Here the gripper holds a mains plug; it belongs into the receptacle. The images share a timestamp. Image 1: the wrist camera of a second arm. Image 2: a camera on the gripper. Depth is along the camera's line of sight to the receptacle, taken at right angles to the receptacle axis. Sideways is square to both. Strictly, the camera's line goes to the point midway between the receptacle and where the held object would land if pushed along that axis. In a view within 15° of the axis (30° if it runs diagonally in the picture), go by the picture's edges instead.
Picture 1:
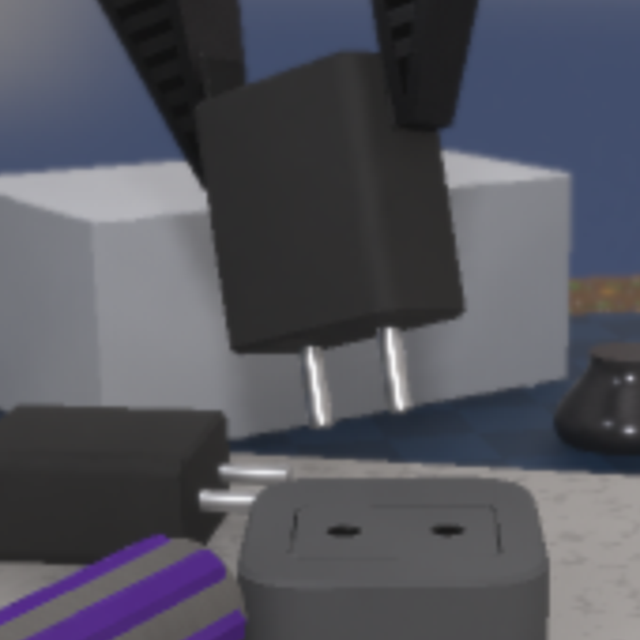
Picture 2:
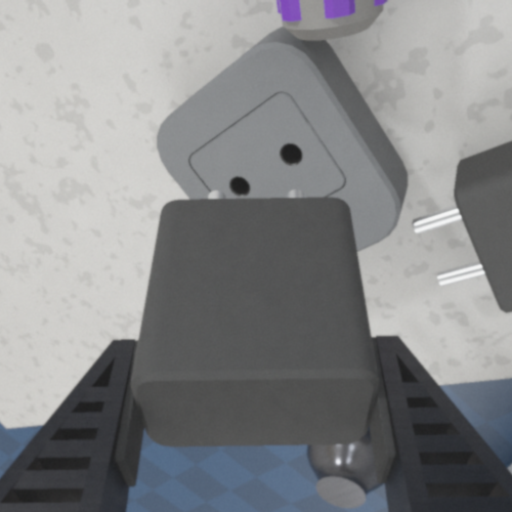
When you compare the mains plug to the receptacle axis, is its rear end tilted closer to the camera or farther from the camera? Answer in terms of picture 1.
Farther
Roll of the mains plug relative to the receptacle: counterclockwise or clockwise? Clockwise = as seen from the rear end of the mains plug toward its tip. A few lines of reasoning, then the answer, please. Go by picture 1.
Across its tip, its midline runs from (313, 429) to (409, 409)
Matched to the receptacle, that would run from (296, 429) to (424, 410)
So it's rolled about 39° clockwise
Answer: Clockwise
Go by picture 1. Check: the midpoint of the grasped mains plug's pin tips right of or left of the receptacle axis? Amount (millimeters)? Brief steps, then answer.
Tip at (360, 419), receptacle at (395, 530)
Gap along the axis ≈ 21.1 mm
Pushed straight in, it lands at (362, 531)
Its miss has a component of 33.7 px left
Scale that way ≈ 5.49 px/mm
Offset = 33.7 / 5.49 = 6.1 mm
Answer: Left, 6.1 mm
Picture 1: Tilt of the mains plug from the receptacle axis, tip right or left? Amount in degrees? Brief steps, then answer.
Tip at (360, 419)
50 mm back along its center line: (318, 143)
If it were straight, that would be at (355, 137)
The difference has a component of 39.2 px left
At about 5.75 px/mm, that's 39.2 / 5.75 = 6.8 mm
Its rear end leans asin(6.8 / 50) = 8° that way, so its tip points right
Answer: Right, 8°
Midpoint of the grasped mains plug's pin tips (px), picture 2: (256, 196)
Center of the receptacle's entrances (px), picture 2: (264, 171)
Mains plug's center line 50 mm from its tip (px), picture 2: (256, 364)
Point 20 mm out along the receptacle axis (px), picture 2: (240, 205)
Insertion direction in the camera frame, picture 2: [0.30, -0.60, 0.74]
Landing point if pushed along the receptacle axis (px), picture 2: (281, 159)
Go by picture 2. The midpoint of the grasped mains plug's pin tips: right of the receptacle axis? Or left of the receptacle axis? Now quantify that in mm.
Right, 1.9 mm
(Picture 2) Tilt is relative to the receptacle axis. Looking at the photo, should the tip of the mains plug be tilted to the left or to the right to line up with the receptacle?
To the right.
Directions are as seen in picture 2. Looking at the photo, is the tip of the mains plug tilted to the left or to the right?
To the left.
